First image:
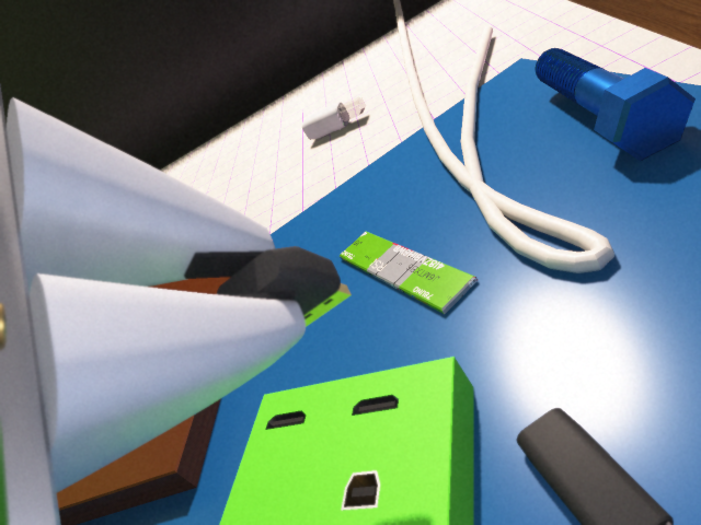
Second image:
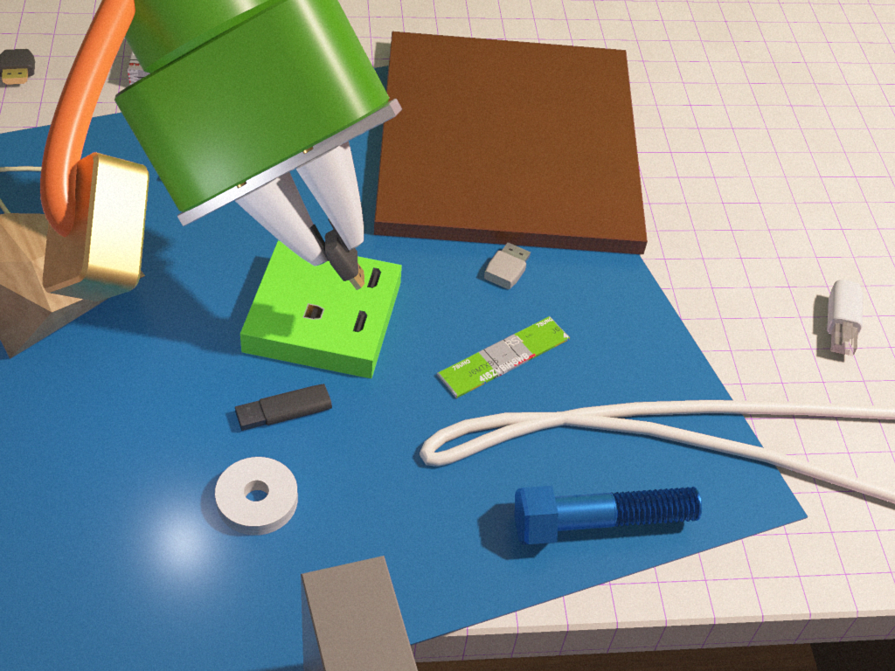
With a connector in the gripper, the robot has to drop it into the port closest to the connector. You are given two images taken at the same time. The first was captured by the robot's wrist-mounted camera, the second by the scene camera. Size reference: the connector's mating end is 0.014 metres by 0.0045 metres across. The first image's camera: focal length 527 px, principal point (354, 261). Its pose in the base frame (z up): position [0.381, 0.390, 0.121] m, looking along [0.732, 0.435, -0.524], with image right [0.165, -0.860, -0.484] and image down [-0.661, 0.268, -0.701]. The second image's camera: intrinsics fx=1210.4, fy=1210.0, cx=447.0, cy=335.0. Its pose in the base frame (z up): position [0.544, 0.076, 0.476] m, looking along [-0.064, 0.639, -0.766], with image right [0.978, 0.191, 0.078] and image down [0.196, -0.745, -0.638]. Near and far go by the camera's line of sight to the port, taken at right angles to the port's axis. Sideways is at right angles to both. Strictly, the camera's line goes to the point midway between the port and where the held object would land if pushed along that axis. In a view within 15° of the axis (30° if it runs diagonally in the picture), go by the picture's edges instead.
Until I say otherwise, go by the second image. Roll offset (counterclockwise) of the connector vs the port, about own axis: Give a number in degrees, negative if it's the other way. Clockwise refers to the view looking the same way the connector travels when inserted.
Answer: 18
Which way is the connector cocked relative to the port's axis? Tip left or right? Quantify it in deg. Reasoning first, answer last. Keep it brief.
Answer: Tip at (360, 279)
20 mm back along its center line: (338, 250)
If it were straight, that would be at (361, 250)
The difference has a component of 23.3 px left
At about 2.19 px/mm, that's 23.3 / 2.19 = 10.6 mm
Its rear end leans asin(10.6 / 20) = 32° that way, so its tip points right
So: right, 32 deg
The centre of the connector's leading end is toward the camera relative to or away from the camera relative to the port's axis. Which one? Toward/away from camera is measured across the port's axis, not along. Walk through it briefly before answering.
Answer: The second image: tip at (360, 279), port at (360, 321)
The first image: tip at (324, 303), port at (375, 404)
Let g be the gap along the axis, d the offset away from the second image's camera, and s the offset to the right in the second image
s ≈ -0.8 mm
In the second image it looks 19.7 mm out along the axis: 0.65 g + 0.76 d = 19.7
In the first image it looks 5.9 mm across the axis (right is positive): -0.88 d + 0.47 s = 5.9
Solving: g = 38.6 mm, d = -7.1 mm
So: toward
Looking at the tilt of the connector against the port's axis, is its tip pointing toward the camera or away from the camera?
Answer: toward
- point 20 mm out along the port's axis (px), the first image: (338, 360)
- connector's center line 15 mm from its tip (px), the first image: (284, 292)
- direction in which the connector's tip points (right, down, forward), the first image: [0.51, 0.22, 0.83]
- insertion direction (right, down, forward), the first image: [0.48, 0.70, 0.52]
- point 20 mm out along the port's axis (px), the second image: (361, 294)
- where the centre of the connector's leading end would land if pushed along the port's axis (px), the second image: (358, 332)
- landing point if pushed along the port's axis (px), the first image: (398, 398)
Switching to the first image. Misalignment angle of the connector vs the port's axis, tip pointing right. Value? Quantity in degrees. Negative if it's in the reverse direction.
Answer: 21
